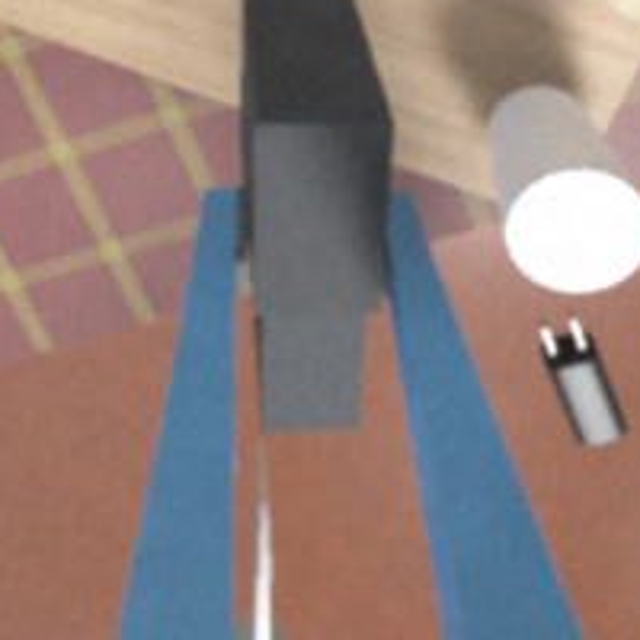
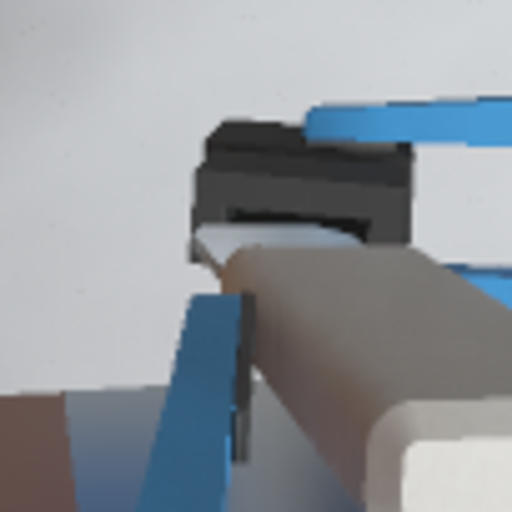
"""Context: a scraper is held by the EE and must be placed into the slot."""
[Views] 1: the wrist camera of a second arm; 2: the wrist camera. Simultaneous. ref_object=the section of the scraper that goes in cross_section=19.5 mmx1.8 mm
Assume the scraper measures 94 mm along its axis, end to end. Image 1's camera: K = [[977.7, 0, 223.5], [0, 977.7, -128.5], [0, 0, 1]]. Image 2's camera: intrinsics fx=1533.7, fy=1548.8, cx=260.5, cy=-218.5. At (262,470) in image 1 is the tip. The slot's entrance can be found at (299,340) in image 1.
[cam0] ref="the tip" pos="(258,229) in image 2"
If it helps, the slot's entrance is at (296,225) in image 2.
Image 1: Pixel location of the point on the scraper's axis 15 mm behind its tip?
(261,556)
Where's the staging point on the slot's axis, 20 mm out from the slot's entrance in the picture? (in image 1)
(295,436)
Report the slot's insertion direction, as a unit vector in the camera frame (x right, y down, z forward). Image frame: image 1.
[0.00, -0.94, -0.35]
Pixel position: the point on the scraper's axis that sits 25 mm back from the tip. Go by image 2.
(303,269)
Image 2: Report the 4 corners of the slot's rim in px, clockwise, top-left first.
(226,208), (368,220), (366,243), (224,230)
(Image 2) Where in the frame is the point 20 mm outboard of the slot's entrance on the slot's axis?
(285,253)
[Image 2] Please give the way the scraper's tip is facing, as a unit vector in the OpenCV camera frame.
[-0.20, 0.10, 0.97]
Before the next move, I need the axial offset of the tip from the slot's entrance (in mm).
31
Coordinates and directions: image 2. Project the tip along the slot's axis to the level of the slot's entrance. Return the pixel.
(278,189)
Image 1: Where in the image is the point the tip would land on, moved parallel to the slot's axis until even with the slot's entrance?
(265,326)
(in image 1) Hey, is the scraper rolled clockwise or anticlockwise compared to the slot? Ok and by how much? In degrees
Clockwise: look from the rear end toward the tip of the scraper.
2 degrees anticlockwise
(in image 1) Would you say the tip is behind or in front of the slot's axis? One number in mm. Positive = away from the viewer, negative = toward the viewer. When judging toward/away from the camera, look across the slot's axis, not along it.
2
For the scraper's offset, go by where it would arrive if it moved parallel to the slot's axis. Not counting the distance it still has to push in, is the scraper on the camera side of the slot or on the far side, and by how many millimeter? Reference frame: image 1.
On the far side, 2 mm.
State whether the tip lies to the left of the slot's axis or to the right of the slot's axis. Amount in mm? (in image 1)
5 mm left
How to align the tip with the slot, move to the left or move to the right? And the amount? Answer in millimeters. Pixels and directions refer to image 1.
5 mm right
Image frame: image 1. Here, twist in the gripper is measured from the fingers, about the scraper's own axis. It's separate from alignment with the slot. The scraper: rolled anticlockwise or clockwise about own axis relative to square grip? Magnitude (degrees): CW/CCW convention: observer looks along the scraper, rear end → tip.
0 degrees
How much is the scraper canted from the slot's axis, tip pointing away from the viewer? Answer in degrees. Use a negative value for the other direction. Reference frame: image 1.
17
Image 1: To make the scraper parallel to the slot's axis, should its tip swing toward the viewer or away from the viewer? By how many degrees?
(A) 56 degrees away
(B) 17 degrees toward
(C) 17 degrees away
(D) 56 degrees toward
B
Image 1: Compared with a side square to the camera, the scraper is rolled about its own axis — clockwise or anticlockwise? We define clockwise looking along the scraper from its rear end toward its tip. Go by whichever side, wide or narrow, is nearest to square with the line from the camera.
clockwise
